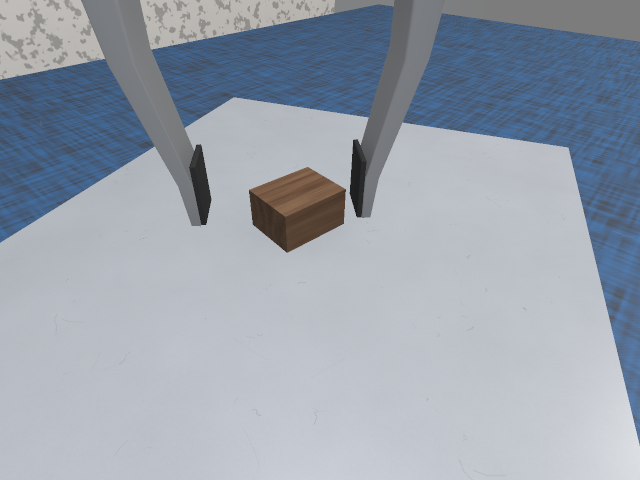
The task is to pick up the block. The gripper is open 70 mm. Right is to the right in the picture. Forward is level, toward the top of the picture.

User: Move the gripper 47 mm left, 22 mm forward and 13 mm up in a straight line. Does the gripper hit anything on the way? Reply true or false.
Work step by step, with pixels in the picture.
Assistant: Path of the gripper's tip: [282, 208] to [191, 162]
Height above the table: 16 mm to 30 mm
After 4 mm, a finger hits the block at [344, 195].
Answer: true
